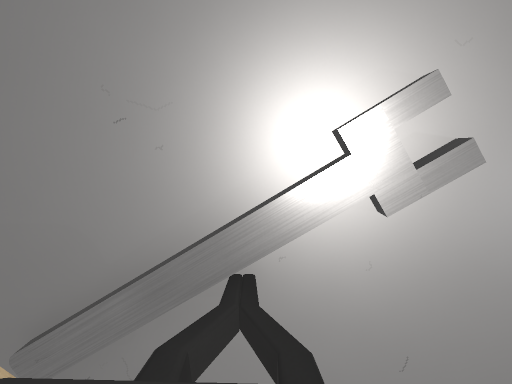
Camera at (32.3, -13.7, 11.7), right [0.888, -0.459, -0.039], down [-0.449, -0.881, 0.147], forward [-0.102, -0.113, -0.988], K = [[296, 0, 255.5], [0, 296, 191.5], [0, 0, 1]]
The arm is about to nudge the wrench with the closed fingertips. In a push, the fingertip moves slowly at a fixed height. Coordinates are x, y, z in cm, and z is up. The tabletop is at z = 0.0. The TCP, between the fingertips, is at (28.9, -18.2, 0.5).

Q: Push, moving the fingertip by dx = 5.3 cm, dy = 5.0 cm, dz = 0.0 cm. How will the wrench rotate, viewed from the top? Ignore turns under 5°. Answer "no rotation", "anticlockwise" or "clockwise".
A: anticlockwise
